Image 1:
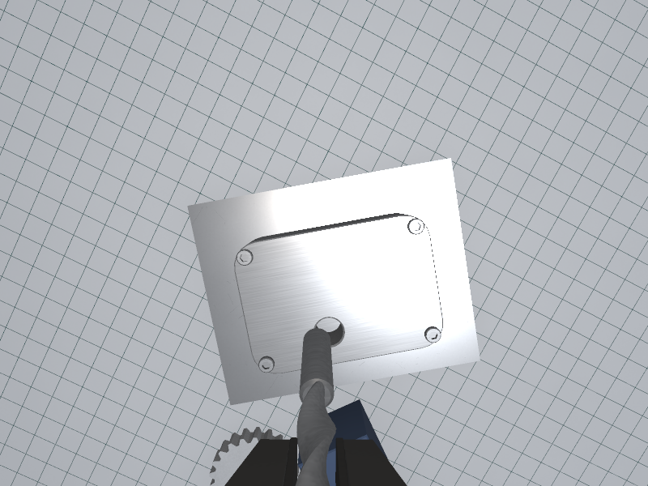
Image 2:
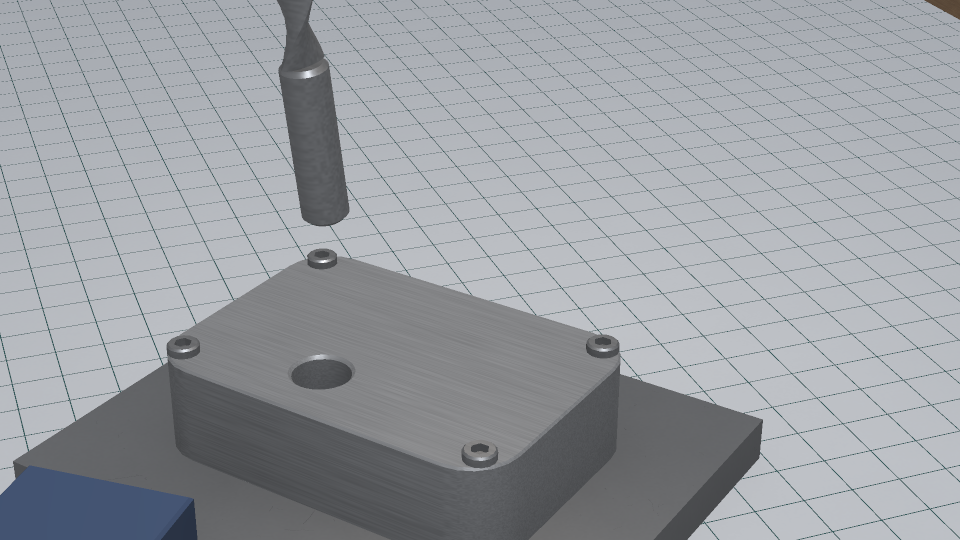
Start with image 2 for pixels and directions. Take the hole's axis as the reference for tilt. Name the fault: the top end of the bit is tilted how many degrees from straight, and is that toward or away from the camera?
5 degrees toward the camera
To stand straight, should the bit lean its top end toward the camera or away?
away
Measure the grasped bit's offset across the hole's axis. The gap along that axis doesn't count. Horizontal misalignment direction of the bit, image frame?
right
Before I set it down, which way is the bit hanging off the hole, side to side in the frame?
Right
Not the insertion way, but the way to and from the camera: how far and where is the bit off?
8.5 mm too far from the camera
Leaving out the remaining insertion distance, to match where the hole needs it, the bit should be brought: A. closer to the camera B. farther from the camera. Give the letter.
A
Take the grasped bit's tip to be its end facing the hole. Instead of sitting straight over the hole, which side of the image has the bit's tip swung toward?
Right
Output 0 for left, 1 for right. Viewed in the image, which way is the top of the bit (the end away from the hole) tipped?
0
